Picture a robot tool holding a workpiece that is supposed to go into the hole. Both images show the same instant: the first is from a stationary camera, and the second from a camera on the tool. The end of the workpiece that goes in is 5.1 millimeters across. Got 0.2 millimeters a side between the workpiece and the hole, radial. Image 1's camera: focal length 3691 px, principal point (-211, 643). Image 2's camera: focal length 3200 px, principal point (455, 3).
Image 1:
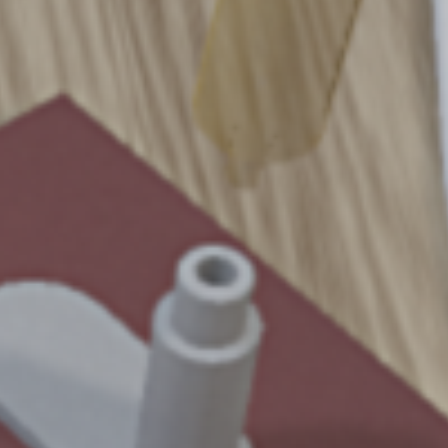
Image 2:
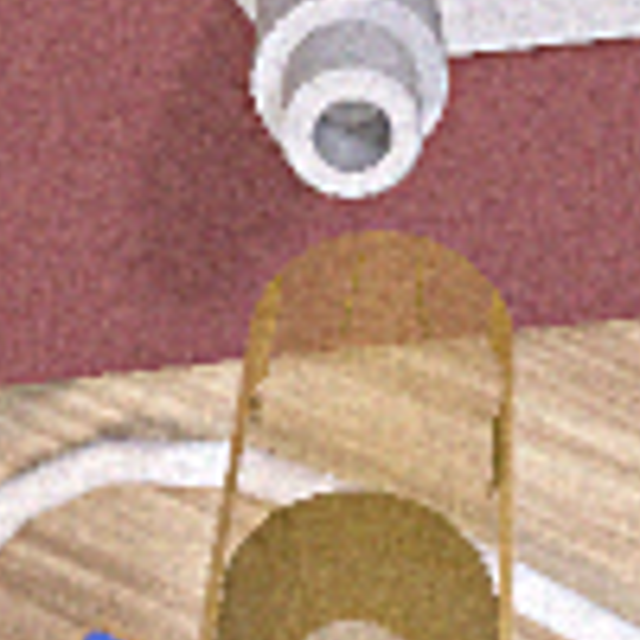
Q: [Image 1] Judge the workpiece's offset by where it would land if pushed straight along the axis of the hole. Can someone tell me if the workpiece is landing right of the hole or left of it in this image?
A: It's landing right of it.
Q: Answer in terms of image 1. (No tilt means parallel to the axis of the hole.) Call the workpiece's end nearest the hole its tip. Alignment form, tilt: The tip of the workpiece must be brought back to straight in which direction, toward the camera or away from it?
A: The tip must be brought back 2° toward the camera.
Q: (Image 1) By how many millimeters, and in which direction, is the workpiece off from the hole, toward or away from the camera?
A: 4.0 mm away from the camera
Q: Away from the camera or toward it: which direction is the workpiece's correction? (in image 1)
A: Toward the camera.
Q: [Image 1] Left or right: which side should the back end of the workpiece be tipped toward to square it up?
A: Left
